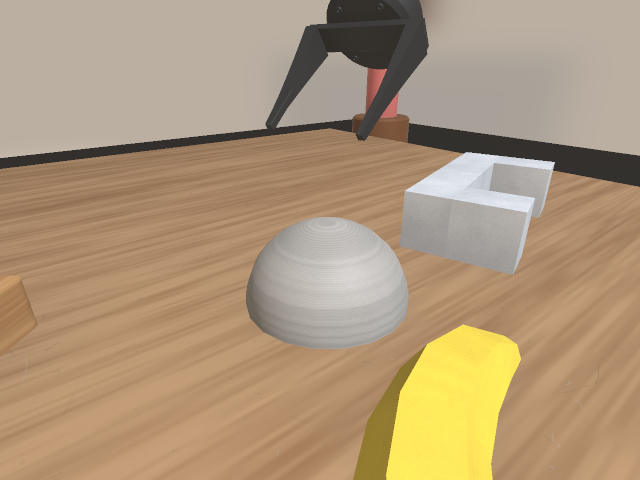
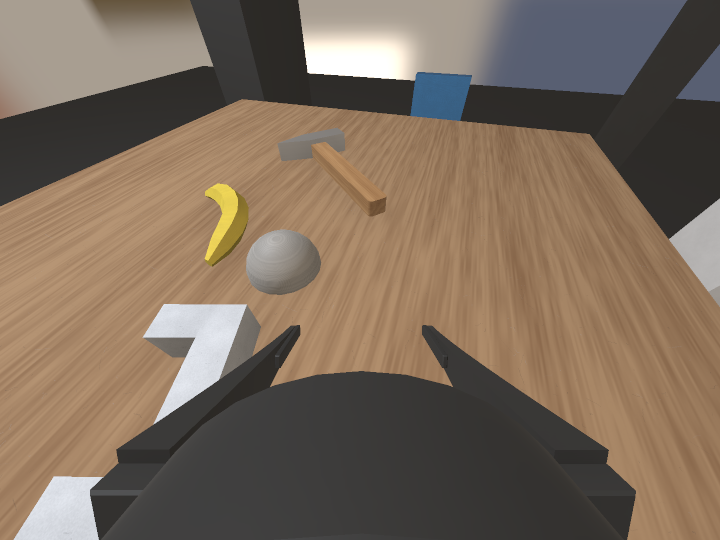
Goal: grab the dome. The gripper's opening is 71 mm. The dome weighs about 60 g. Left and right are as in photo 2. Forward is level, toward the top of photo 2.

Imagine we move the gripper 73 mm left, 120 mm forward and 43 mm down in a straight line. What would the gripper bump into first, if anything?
The dome
